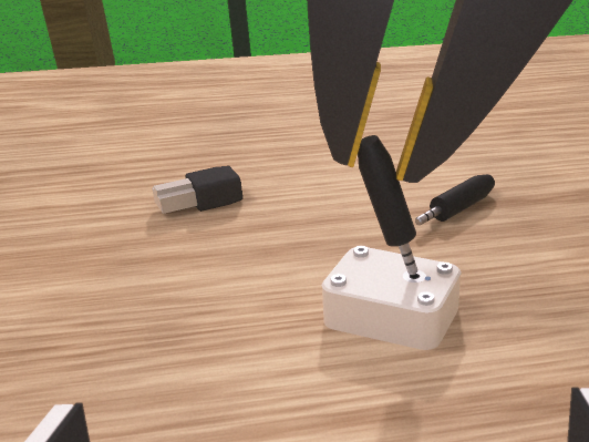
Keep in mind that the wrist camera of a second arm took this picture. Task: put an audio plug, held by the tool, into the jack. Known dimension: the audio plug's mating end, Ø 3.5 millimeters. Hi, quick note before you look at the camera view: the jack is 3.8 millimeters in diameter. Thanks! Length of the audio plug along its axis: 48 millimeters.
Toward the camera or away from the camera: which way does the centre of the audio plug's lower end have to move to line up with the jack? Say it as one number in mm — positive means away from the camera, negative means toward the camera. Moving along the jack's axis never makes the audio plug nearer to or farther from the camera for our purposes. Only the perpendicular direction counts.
1
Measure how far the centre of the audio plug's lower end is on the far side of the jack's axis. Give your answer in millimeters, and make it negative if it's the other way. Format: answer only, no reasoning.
-1
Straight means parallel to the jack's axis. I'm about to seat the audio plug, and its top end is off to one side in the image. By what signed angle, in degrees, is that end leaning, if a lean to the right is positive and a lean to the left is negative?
-17.8°
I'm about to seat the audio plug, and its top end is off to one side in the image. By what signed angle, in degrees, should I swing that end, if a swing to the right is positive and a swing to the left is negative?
17.8°
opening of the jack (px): (414, 276)
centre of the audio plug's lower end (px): (413, 272)
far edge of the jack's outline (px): (414, 273)
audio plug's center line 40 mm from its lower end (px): (375, 164)
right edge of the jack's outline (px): (420, 276)
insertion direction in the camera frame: [0.00, 0.77, 0.64]
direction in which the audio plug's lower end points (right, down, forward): [0.31, 0.74, 0.60]
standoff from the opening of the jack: 2 mm
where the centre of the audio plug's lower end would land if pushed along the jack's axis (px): (413, 277)
